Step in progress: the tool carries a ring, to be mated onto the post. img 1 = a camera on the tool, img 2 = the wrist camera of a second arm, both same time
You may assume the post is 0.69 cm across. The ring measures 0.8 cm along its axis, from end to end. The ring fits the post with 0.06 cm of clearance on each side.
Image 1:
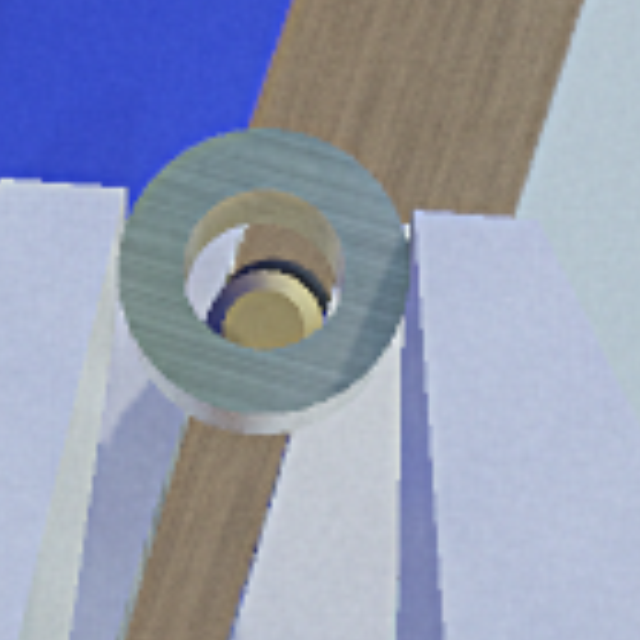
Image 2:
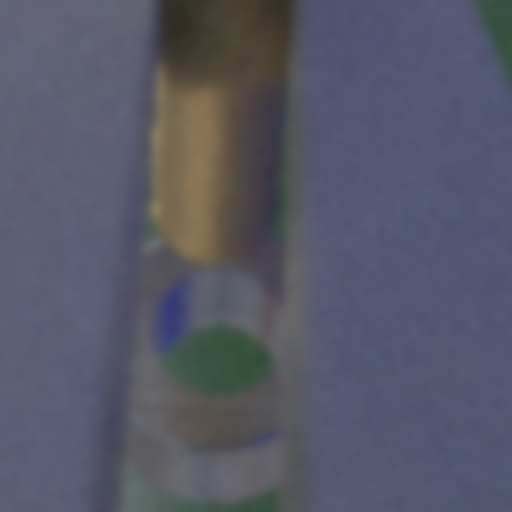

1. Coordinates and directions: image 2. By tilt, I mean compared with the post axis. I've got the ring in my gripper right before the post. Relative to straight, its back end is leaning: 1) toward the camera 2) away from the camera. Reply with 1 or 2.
2
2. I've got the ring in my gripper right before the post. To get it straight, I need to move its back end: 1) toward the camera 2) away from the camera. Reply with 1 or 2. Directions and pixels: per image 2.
1
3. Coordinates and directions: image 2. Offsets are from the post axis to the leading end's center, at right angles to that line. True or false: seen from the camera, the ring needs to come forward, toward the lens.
True
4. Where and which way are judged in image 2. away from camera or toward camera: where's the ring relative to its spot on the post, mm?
away from camera, 1.9 mm
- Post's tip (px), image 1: (264, 330)
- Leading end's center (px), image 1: (261, 297)
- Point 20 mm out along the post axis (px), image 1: (257, 338)
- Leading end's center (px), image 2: (218, 331)
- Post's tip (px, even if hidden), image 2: (215, 225)
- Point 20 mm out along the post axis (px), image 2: (204, 439)
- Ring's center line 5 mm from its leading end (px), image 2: (217, 368)
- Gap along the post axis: 11.9 mm
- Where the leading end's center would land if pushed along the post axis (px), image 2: (225, 199)
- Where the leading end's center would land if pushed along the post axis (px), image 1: (265, 296)
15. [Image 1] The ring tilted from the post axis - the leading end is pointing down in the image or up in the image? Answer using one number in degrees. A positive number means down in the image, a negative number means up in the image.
11
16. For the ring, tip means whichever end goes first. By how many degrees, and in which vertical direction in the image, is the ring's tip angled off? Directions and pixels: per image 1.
11° down
